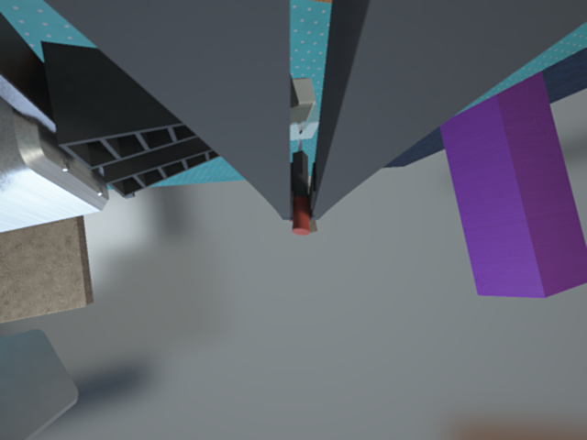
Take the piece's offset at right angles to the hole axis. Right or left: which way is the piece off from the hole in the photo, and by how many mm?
Left, 1.1 mm
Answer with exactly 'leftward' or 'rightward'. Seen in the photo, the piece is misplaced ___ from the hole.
leftward
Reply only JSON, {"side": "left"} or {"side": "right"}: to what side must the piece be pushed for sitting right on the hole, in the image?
{"side": "right"}
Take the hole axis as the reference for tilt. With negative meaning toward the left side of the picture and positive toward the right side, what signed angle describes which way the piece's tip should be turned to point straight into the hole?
-8.9°
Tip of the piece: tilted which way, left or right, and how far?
8.9° to the right
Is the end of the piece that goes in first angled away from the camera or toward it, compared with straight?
away
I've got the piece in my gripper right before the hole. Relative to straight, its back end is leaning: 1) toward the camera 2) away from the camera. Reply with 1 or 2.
1
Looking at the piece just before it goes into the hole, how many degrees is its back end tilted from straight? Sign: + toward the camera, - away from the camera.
+10.3°
